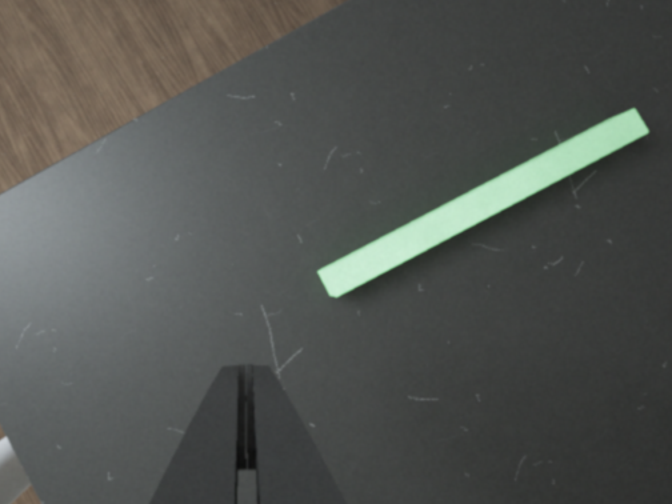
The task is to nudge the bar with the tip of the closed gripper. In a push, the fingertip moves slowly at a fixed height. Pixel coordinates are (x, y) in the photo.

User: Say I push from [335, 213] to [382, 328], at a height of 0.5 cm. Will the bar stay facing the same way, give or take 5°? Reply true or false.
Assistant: false
